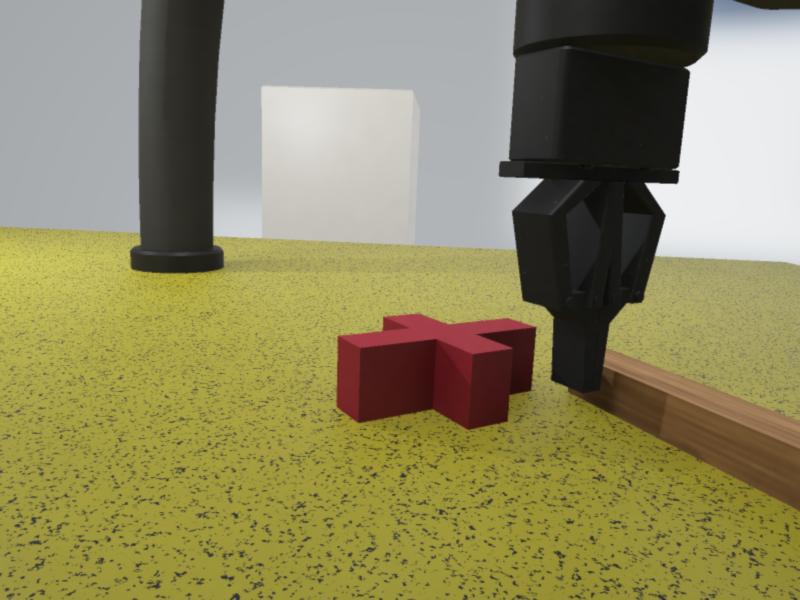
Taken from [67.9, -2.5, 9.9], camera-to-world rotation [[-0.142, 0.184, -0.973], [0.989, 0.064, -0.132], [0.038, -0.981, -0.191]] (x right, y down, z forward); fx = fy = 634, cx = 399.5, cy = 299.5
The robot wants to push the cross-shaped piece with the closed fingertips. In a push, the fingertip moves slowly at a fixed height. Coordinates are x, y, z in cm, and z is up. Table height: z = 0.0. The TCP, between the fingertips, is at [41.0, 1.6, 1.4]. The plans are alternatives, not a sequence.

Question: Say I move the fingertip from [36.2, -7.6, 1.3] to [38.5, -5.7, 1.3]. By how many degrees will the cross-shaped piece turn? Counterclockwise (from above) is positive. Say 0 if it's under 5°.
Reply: 0

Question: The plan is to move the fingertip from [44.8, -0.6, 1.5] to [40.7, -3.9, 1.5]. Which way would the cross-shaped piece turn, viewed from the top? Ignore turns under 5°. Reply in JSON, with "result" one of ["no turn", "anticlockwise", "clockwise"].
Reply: {"result": "no turn"}

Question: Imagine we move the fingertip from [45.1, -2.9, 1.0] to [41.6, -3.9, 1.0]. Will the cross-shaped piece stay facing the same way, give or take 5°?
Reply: No

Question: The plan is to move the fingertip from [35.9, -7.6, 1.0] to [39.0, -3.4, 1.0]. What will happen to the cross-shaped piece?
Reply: It slides, and turns clockwise by about 20° (seen from above).

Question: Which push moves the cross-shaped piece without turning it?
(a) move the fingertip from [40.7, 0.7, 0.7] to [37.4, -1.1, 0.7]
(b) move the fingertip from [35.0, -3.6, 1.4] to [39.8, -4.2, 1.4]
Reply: (b)

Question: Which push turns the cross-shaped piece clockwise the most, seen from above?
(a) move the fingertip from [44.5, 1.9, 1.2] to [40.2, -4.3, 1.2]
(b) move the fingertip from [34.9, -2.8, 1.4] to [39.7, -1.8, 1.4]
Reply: (b)

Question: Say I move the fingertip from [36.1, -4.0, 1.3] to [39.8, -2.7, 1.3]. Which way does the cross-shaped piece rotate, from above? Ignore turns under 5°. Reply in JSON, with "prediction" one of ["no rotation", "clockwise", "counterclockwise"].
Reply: {"prediction": "clockwise"}

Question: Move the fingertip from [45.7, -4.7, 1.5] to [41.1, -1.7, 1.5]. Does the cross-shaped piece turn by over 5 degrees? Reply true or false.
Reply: true

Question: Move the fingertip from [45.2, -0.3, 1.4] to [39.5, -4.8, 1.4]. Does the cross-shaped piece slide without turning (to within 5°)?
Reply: Yes

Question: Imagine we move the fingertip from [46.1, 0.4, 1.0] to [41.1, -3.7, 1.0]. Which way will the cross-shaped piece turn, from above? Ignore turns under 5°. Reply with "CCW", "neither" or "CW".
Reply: neither

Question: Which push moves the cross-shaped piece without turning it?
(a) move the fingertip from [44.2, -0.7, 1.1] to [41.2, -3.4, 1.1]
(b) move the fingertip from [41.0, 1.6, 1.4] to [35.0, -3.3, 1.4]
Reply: (a)

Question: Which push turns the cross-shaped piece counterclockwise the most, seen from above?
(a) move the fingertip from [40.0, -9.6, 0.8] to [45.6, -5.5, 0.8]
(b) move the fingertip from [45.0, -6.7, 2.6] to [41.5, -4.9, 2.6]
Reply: (a)

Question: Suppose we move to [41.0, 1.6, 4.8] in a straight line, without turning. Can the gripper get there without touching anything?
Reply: Yes
